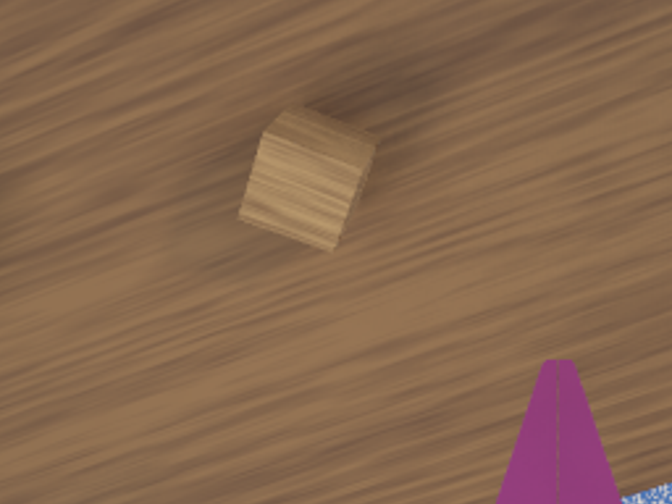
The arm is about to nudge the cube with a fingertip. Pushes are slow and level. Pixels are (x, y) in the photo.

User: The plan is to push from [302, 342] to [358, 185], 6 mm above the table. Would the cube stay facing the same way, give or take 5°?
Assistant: No.
